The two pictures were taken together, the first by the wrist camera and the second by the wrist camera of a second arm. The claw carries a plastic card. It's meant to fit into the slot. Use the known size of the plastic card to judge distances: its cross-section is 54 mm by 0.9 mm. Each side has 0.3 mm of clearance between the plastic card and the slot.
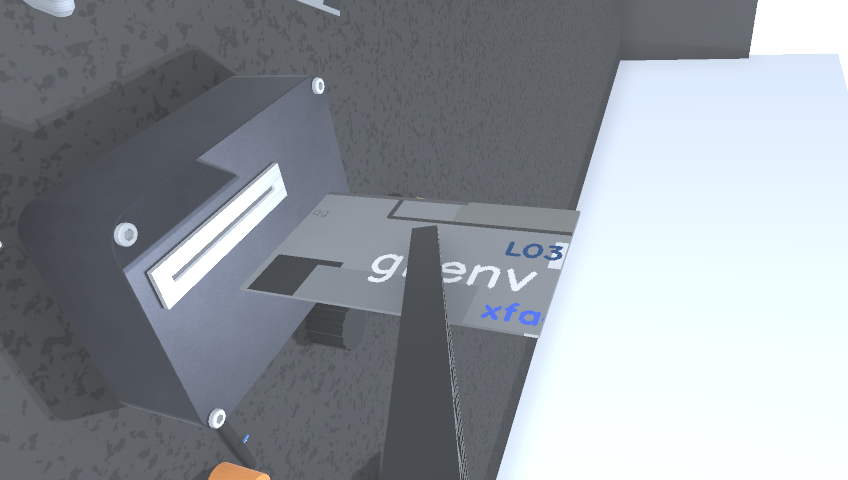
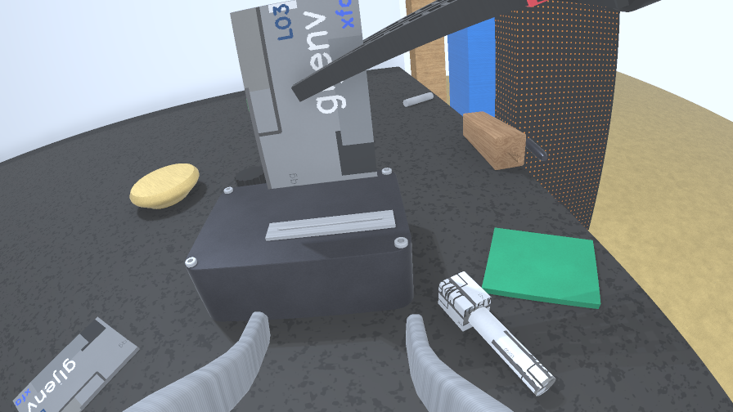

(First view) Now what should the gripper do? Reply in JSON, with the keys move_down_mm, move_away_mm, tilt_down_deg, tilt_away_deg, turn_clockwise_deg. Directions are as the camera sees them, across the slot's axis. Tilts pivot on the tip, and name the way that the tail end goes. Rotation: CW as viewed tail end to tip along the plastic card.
{"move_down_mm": 0.0, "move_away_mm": 0.0, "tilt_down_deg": 0, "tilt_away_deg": 0, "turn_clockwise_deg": 0}

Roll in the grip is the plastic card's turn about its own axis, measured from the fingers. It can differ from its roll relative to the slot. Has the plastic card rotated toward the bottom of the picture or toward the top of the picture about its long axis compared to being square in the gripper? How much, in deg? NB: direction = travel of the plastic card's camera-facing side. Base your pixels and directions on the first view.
0°

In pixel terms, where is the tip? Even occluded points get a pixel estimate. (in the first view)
[289, 235]

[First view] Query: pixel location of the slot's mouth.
[228, 228]

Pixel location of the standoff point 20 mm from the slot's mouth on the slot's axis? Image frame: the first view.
[278, 234]

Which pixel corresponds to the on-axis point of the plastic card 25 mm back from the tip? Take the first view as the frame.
[358, 243]

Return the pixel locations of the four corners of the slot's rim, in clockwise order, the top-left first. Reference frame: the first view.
[175, 275], [271, 187], [272, 190], [177, 278]

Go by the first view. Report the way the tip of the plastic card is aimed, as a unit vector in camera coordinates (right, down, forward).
[-0.91, -0.10, 0.39]

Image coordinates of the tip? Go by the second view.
[321, 182]

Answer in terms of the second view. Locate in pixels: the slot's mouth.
[329, 223]

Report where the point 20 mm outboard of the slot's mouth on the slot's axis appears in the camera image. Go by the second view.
[323, 190]

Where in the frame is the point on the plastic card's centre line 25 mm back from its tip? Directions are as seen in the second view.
[313, 134]

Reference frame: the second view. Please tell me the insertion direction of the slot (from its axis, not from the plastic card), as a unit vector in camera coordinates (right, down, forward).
[0.10, 0.85, 0.52]

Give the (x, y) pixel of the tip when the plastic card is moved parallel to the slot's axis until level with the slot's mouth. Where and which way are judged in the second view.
[329, 223]

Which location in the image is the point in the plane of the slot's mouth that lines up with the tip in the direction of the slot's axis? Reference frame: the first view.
[228, 228]
